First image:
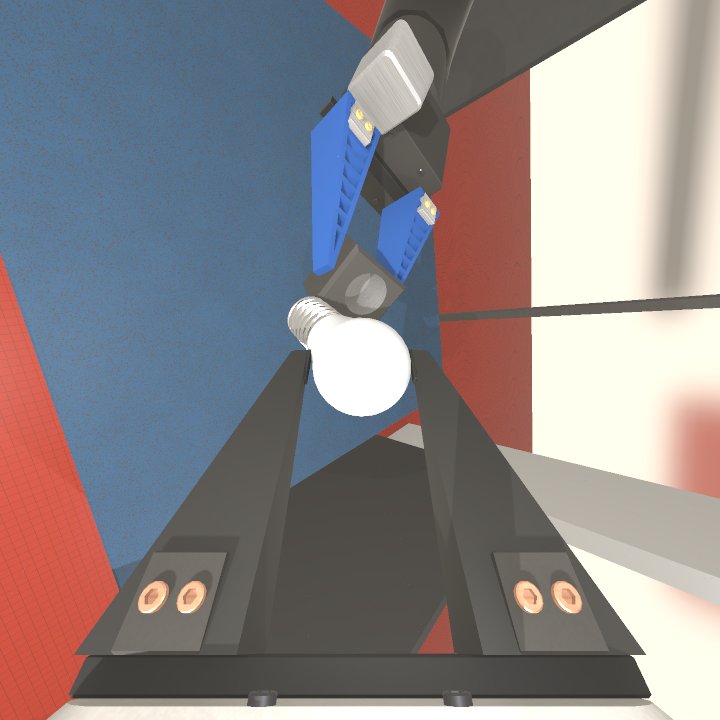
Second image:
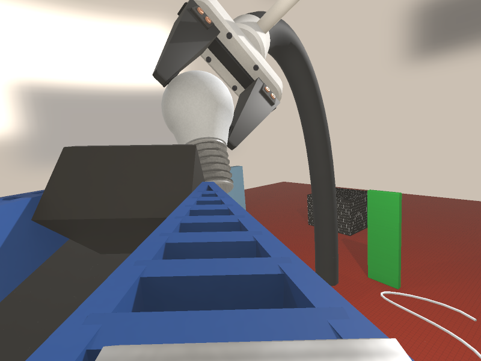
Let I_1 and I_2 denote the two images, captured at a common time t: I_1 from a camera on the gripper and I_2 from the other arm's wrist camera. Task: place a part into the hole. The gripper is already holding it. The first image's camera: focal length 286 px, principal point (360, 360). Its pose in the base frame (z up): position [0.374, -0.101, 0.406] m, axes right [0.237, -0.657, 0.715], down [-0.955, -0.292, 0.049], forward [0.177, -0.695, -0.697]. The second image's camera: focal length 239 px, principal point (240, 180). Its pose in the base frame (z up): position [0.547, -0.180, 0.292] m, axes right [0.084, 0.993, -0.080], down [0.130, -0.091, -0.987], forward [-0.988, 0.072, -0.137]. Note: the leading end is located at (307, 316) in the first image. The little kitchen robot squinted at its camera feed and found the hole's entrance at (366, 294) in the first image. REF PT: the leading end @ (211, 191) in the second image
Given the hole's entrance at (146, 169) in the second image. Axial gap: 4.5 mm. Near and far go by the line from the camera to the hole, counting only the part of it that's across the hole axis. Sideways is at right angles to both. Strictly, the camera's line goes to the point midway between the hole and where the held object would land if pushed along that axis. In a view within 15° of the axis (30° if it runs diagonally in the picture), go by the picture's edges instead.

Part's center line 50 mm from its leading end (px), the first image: (357, 362)
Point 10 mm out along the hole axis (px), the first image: (372, 302)
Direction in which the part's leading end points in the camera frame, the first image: [-0.57, -0.51, 0.64]
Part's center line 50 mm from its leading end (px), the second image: (199, 114)
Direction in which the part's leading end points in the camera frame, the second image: [0.18, 0.92, -0.34]
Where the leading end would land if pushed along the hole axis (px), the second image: (210, 199)
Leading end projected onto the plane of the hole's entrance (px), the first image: (306, 313)

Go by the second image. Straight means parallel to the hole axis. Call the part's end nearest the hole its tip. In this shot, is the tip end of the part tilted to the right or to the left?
It's tilted to the right.

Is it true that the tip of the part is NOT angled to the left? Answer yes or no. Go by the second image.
yes

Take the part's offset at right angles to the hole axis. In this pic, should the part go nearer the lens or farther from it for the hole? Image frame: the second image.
Nearer

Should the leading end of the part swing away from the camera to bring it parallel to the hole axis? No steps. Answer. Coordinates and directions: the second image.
No

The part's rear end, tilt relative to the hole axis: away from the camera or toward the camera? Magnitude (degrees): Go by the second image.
Toward, 8°

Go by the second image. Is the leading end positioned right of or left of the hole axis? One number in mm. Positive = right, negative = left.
+31

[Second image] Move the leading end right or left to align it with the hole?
Left
